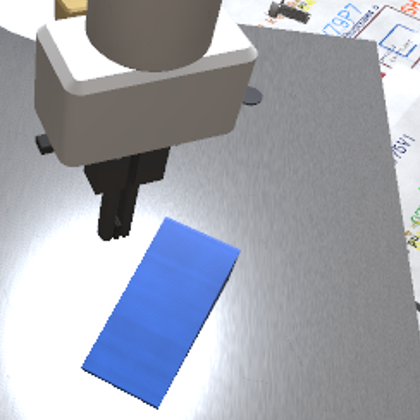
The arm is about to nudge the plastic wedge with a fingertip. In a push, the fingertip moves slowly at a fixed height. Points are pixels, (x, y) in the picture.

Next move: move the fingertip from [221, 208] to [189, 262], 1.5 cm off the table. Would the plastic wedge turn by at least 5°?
No
